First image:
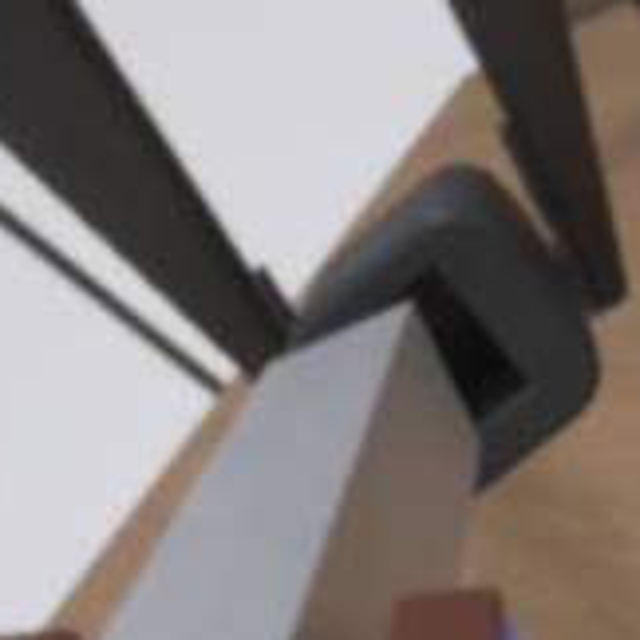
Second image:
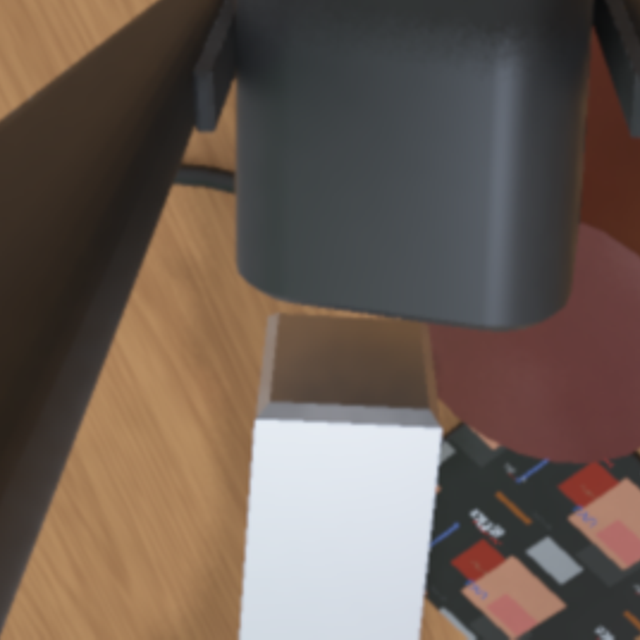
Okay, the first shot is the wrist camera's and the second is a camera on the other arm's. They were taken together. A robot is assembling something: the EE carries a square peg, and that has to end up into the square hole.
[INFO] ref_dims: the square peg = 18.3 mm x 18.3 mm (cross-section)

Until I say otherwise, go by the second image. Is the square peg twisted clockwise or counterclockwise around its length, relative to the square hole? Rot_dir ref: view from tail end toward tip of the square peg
clockwise
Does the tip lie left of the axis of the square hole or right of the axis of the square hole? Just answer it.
left
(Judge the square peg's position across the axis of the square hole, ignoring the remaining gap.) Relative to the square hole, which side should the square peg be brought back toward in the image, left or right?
Right
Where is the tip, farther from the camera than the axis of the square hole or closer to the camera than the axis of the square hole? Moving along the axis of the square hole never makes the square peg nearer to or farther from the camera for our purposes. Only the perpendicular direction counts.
closer
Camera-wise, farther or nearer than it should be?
Nearer
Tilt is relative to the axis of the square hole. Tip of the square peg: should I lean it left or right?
Left.
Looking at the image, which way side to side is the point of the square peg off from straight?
Right
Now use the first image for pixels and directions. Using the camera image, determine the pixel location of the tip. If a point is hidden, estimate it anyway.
(376,400)
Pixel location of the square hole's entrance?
(425,375)
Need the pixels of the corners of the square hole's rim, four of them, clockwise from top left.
(318,365), (433,267), (531,386), (417,476)
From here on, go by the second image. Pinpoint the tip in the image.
(349,358)
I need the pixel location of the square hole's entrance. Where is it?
(395,249)
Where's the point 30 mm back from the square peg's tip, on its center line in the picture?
(328,599)
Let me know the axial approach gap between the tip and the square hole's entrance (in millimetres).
11.3 mm
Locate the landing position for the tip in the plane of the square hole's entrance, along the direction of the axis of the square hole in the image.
(351,259)
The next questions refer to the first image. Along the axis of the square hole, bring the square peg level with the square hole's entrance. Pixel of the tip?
(383,374)
